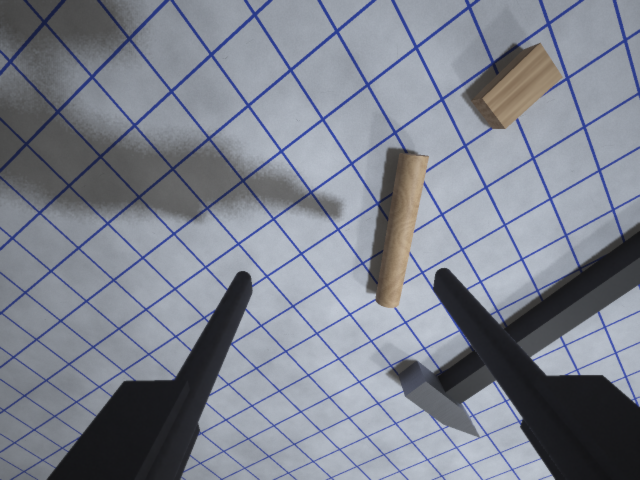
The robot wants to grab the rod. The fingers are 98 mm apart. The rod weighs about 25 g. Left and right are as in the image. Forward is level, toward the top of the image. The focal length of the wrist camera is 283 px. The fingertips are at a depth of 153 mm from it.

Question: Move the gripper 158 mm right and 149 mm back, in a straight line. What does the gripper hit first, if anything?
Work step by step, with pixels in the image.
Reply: Path of the gripper's tip: (342, 282) to (553, 461)
Height above the table: 90 mm to 90 mm
Nothing is in the way.
Answer: Nothing

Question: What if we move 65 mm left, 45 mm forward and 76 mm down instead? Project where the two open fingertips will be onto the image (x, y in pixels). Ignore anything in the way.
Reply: (182, 177) and (315, 175)

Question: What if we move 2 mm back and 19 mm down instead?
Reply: (259, 270) and (421, 268)
